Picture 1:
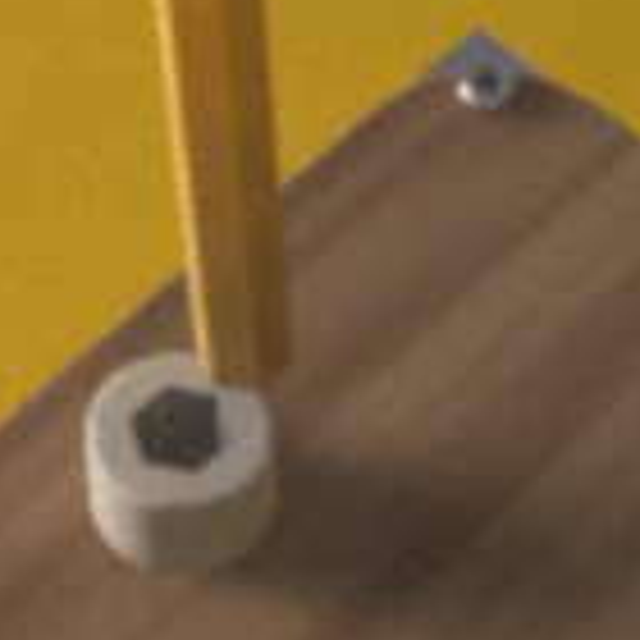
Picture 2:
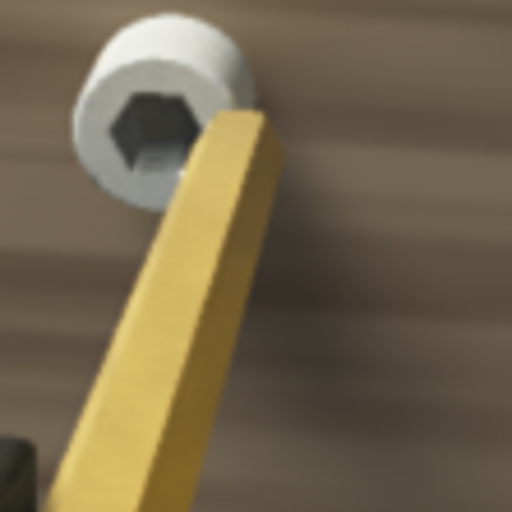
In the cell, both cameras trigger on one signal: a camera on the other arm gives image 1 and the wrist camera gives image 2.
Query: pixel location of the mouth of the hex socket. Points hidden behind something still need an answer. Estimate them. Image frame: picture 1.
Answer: x=181, y=429
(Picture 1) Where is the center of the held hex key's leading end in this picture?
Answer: x=246, y=359
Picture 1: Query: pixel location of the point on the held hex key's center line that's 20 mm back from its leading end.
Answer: x=226, y=158
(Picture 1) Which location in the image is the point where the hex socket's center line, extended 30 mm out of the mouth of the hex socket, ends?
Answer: x=172, y=155
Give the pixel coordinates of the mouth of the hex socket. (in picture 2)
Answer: x=157, y=134
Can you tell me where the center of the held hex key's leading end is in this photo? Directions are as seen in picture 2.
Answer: x=240, y=148
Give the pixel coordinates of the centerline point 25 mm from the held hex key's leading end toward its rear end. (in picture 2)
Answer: x=205, y=251
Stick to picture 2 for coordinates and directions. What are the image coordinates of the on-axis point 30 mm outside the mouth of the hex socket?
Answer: x=86, y=307
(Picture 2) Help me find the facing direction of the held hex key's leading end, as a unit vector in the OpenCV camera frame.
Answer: [0.07, -0.17, 0.98]
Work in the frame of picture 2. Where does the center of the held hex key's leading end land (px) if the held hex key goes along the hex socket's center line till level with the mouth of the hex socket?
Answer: x=242, y=140
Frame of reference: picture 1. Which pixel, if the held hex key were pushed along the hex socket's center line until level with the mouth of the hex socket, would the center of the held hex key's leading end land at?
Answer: x=246, y=372
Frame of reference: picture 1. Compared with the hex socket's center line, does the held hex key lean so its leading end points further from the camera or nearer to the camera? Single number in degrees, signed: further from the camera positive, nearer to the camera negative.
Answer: -4.9
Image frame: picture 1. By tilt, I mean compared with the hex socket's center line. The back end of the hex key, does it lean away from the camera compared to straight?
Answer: Yes
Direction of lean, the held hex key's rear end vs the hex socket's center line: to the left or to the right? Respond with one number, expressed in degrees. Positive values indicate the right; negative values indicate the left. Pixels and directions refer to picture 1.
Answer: -3.4
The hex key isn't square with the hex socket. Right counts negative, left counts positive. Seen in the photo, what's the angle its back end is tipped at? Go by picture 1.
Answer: 3.4°
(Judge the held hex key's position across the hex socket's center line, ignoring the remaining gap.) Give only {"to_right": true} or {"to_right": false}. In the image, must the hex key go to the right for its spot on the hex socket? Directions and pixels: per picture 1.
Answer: {"to_right": false}
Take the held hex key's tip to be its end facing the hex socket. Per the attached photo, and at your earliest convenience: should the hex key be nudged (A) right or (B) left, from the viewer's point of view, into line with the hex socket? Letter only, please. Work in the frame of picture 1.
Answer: B
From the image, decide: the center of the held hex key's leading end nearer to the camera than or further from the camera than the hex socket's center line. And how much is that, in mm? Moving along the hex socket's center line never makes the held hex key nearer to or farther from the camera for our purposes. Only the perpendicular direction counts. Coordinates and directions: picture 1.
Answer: 4.3 mm further
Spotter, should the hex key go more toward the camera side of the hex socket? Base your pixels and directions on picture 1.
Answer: Yes
